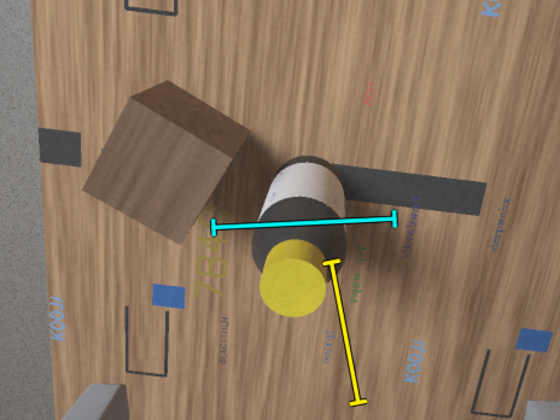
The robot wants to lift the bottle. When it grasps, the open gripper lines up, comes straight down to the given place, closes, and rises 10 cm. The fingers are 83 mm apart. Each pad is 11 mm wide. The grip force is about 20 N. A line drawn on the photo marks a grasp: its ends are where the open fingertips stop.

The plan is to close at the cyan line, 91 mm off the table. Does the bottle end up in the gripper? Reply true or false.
false
